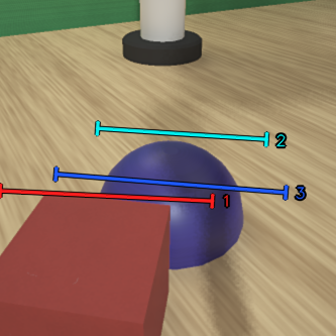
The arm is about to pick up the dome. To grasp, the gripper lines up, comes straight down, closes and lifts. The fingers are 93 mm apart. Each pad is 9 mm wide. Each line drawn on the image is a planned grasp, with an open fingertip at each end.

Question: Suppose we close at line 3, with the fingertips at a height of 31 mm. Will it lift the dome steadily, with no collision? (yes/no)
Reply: no
